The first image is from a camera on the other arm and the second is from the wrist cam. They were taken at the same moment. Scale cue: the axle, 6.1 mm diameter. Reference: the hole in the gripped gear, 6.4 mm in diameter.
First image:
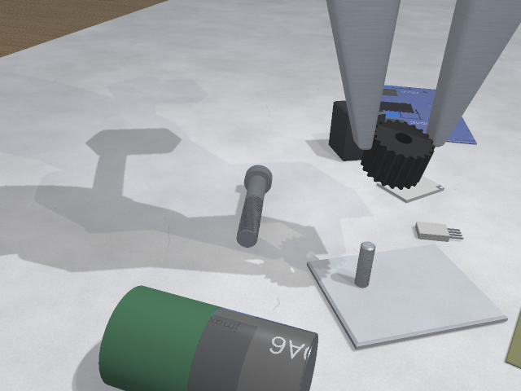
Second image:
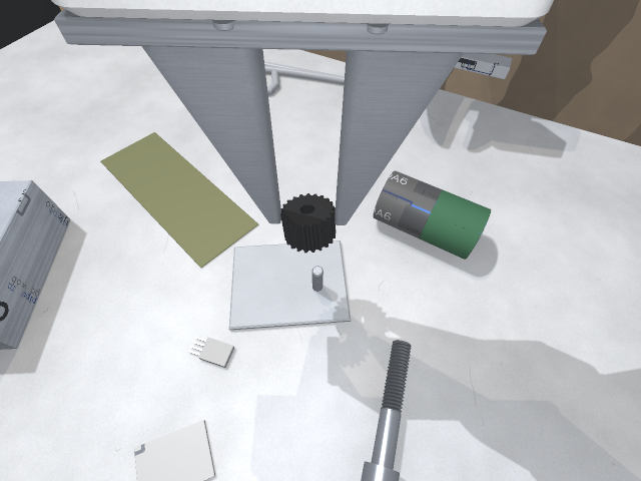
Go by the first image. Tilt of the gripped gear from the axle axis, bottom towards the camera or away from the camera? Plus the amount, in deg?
11 deg away
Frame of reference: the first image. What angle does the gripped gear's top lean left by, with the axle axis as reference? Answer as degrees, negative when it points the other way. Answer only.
-10
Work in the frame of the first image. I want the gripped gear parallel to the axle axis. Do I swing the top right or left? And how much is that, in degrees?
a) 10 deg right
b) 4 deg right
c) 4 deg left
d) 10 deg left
d
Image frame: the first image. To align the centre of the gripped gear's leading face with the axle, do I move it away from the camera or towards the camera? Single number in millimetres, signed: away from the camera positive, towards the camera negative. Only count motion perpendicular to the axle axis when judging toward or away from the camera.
-2
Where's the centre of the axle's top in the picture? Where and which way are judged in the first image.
x=368, y=244
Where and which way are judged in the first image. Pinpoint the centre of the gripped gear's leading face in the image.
x=390, y=168
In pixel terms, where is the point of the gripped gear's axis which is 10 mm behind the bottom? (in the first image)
x=399, y=148
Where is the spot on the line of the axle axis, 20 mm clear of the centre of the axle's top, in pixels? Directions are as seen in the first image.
x=376, y=202
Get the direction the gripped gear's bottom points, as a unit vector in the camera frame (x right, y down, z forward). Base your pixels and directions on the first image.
[-0.16, 0.72, 0.67]
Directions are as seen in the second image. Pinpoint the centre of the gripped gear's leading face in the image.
x=310, y=234
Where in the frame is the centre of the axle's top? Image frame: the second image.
x=317, y=270
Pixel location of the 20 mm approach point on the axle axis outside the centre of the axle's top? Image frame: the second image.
x=317, y=250
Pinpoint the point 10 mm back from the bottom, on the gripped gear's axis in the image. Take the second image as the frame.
x=308, y=217
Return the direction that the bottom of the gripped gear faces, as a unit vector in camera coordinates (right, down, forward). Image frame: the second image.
[0.06, 0.73, 0.68]
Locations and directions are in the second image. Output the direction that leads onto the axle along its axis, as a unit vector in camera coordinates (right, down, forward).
[-0.01, 0.54, 0.84]
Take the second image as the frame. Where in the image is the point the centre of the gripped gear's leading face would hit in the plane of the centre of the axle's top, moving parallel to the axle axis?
x=311, y=270
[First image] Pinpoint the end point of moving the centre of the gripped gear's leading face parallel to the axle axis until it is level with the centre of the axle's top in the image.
x=376, y=243
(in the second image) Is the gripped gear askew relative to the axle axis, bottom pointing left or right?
Right
